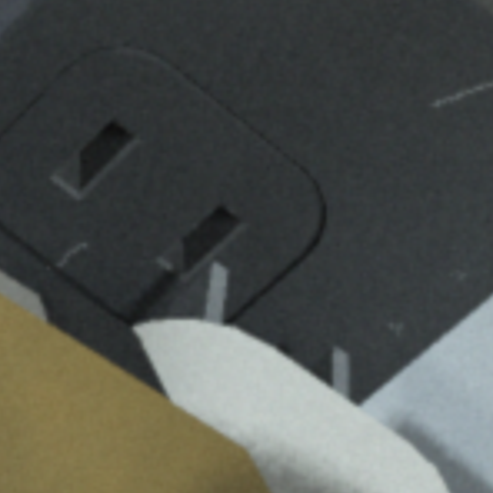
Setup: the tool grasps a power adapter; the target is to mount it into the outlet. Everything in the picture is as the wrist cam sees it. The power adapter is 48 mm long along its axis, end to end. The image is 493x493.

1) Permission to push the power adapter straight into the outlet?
No. Tilt the power adapter's rear end 7° right, pivoting on its tip. Twist it 6° clockwise, as seen from its rear end. Move the power adapter 8.4 mm left and 8.7 mm toward the camera. Then guide it straight in.
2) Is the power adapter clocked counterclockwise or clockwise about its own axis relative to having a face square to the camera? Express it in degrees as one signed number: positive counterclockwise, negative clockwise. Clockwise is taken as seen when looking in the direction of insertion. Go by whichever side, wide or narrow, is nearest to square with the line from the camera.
-33
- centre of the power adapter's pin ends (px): [257, 328]
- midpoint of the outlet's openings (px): [149, 200]
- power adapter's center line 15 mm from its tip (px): [247, 435]
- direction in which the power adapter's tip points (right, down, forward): [0.26, -0.42, 0.87]
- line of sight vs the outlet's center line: 29°
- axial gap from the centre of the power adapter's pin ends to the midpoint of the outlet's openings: 8.4 mm
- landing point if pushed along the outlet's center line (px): [251, 277]
